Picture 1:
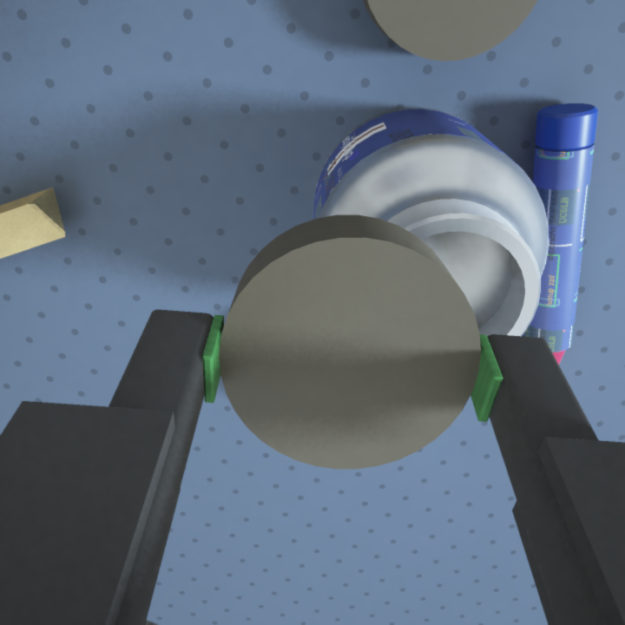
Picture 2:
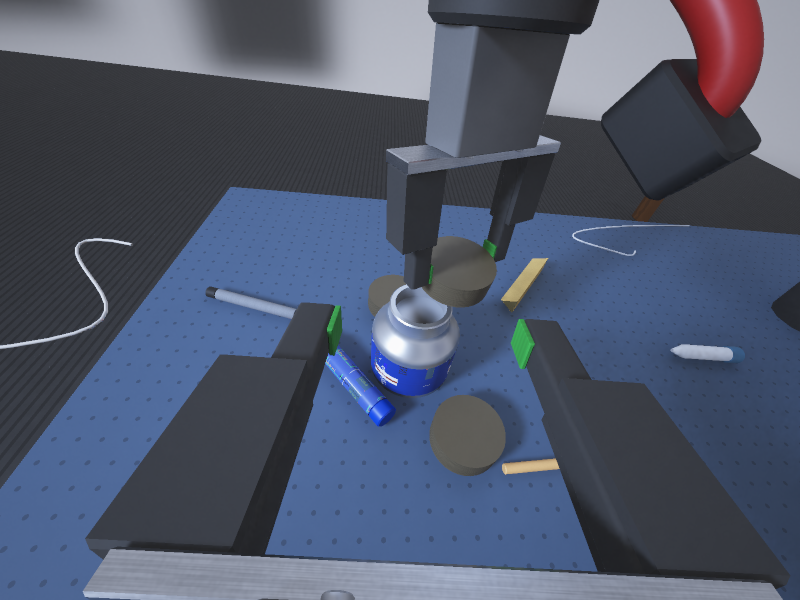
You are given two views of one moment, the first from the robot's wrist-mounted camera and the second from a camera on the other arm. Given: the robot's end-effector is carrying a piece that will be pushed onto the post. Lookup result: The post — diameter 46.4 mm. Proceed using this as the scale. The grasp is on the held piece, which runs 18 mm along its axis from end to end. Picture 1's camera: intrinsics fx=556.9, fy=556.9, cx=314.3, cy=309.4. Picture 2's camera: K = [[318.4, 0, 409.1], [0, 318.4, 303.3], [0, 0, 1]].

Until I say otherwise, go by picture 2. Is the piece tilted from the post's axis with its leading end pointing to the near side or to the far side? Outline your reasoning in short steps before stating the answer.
If it were straight, the piece would be seen about 50° from end-on
It's seen about 46° from end-on
Its rear end leans 50 - 46 = 4° to the near side, so its leading end points to the far side
=> far side

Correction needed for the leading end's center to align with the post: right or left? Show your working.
Leading end at (452, 279), post at (421, 303)
Gap along the axis ≈ 12.7 mm
Pushed straight on, it lands at (449, 291)
Its miss has a component of 24.4 px right
Scale that way ≈ 1.34 px/mm
Offset = 24.4 / 1.34 = 18.2 mm
=> left

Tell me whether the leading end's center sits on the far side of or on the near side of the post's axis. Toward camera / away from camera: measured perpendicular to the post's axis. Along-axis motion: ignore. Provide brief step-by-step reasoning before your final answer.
Picture 2: leading end at (452, 279), post at (421, 303)
Picture 1: leading end at (344, 326), post at (448, 302)
Let g be the gap along the axis, d the offset away from picture 2's camera, and s the offset to the right in picture 2
s ≈ 18.1 mm
In picture 2 it looks 22.2 mm out along the axis: 0.7 g + 0.71 d - 0.04 s = 22.2
In picture 1 it looks -23.9 mm across the axis (right is positive): -0.96 d - 0.27 s = -23.9
Solving: g = 12.7 mm, d = 19.8 mm
=> far side
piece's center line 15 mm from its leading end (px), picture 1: (348, 356)
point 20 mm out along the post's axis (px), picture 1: (466, 344)
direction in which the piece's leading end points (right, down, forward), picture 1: [0.00, -0.39, 0.92]
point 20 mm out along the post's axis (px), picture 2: (425, 283)
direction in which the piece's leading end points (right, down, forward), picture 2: [-0.16, 0.62, 0.77]
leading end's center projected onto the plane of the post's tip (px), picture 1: (343, 300)
